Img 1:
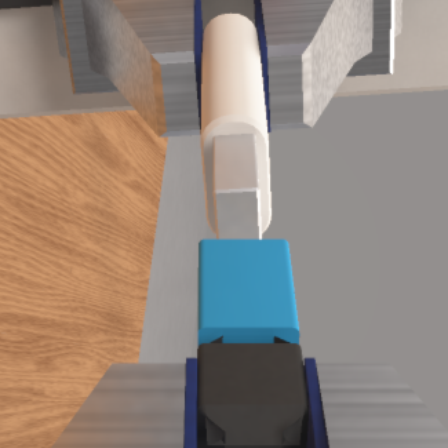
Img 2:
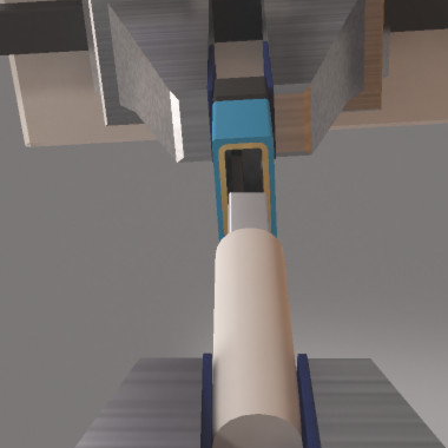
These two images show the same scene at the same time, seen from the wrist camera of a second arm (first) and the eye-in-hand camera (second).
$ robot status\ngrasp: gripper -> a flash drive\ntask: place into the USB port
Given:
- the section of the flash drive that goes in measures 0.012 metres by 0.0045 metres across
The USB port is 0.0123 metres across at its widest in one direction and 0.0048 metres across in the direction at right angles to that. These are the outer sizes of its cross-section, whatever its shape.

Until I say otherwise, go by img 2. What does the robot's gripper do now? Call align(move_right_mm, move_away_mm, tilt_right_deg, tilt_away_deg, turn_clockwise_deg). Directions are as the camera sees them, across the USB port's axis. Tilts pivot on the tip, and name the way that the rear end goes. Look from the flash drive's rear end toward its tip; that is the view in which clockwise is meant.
align(0.1, 0.0, 0, 1, -4)
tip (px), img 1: (239, 242)
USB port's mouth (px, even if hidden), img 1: (242, 311)
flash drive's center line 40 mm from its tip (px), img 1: (232, 76)
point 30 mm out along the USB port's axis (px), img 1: (234, 159)
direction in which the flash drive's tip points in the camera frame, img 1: [0.00, 0.55, -0.83]
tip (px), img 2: (246, 237)
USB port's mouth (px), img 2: (245, 191)
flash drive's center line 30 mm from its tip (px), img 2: (252, 393)
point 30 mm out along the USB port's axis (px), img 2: (251, 323)
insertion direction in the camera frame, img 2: [0.00, -0.51, 0.86]
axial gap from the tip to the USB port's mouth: 11.9 mm
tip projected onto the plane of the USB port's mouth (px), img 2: (244, 192)
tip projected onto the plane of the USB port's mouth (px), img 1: (242, 311)
